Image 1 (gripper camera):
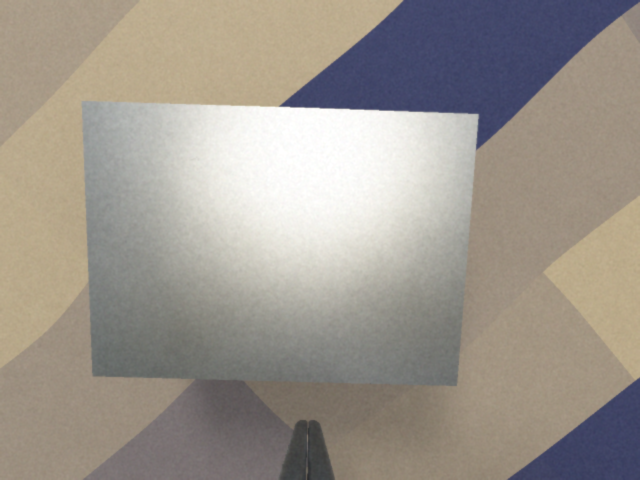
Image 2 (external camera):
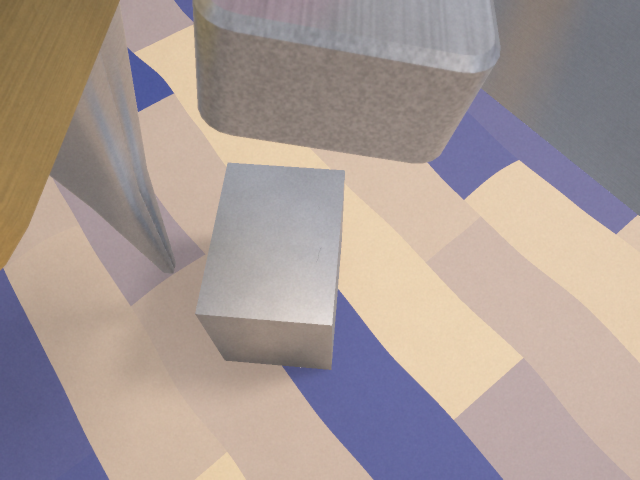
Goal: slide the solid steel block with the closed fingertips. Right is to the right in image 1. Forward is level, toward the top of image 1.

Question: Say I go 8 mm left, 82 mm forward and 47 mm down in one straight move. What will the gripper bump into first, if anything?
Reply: The solid steel block
